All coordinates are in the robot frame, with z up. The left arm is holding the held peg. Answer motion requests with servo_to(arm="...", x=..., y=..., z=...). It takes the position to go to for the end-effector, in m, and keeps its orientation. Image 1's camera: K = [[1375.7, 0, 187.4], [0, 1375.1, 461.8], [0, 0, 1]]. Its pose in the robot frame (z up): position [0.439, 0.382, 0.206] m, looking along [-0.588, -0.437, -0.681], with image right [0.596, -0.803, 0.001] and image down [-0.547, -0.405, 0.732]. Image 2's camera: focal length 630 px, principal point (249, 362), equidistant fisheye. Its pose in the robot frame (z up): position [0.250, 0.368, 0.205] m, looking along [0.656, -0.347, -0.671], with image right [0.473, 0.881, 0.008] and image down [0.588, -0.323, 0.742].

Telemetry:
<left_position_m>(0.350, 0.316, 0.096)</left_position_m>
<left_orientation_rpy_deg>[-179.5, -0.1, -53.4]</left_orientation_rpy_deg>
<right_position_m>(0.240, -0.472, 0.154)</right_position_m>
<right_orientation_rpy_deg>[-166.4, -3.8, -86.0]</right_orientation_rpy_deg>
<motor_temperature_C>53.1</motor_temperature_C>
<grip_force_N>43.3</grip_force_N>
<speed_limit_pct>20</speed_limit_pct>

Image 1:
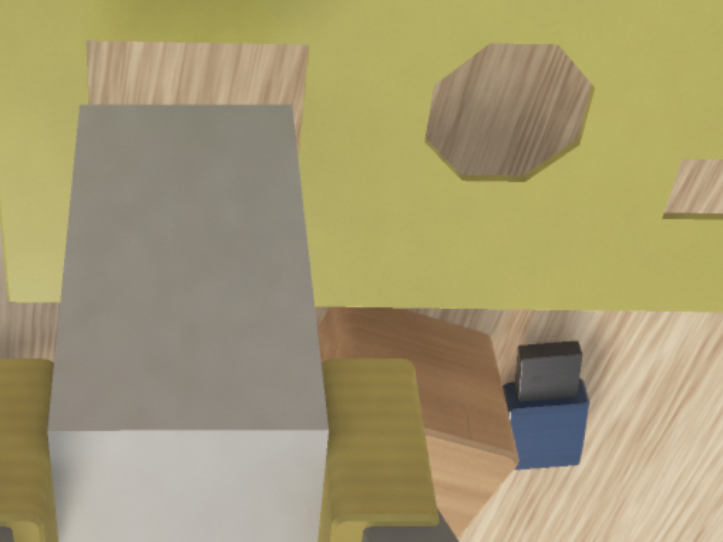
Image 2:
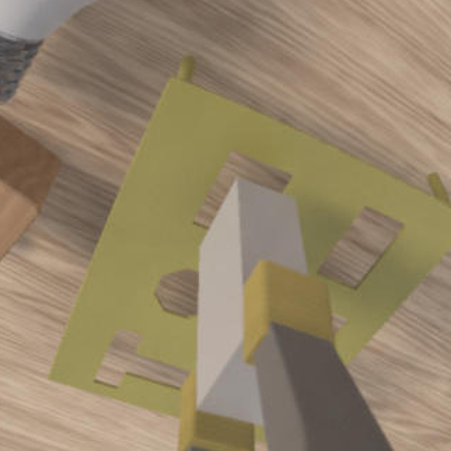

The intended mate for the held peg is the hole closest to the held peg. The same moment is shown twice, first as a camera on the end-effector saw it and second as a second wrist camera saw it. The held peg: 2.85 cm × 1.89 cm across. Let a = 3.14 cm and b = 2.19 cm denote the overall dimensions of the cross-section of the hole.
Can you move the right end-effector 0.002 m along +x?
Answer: servo_to(arm="right", x=0.242, y=-0.472, z=0.154)
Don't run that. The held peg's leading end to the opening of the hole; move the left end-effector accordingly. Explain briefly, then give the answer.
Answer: Now at (0.350, 0.316, 0.096)
Move by (0.000, -0.002, -0.015)
x: 0.350 + 0.000 = 0.350
y: 0.316 - 0.002 = 0.314
z: 0.096 - 0.015 = 0.081
Answer: servo_to(arm="left", x=0.350, y=0.314, z=0.081)
